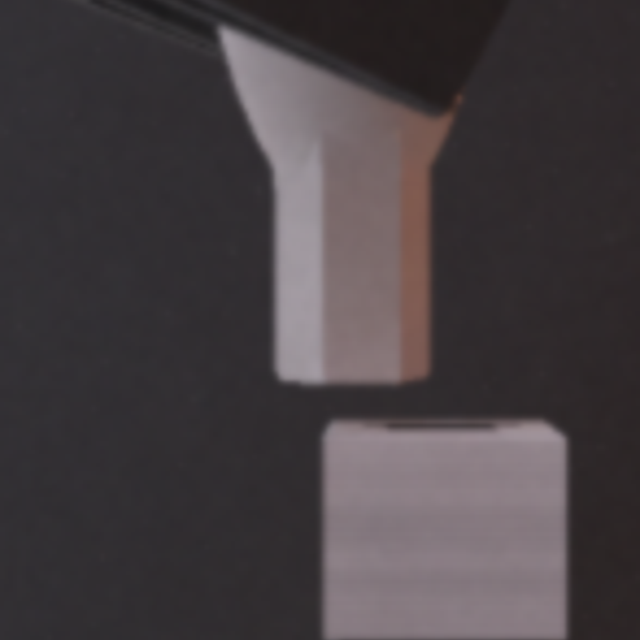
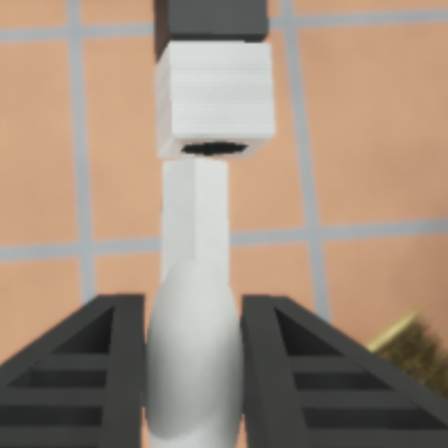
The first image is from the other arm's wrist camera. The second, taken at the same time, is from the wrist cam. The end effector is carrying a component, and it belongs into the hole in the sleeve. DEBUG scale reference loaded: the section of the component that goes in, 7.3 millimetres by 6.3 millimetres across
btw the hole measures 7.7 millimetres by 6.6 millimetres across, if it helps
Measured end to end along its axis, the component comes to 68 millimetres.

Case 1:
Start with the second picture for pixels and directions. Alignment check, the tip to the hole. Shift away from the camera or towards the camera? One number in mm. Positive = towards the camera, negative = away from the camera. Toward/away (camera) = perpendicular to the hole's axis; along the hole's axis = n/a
-4.7

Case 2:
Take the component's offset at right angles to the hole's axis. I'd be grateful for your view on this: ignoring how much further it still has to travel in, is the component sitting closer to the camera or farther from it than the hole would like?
closer

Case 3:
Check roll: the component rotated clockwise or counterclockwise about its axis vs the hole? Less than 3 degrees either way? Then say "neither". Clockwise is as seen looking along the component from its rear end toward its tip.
counterclockwise

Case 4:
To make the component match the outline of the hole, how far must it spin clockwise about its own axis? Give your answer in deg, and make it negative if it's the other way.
7

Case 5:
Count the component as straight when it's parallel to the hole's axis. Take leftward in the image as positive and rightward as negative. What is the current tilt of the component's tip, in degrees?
-2°

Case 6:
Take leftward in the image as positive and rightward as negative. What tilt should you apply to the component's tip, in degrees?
2°

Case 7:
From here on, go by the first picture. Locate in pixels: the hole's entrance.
(441, 427)

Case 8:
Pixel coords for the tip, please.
(353, 378)

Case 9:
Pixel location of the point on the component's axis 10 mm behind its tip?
(351, 168)

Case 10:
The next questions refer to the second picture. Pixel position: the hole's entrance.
(214, 148)

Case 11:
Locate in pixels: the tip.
(194, 164)

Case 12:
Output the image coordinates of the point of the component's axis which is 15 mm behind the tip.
(194, 321)

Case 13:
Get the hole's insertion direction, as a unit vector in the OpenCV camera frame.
[-0.03, -0.96, 0.29]

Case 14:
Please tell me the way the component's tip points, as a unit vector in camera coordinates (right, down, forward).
[0.01, -0.95, 0.31]

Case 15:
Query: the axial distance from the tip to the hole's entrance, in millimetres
2.5

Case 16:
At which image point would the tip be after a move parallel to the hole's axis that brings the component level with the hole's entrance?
(193, 140)

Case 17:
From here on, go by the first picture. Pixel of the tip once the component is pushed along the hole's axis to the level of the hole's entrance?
(353, 430)
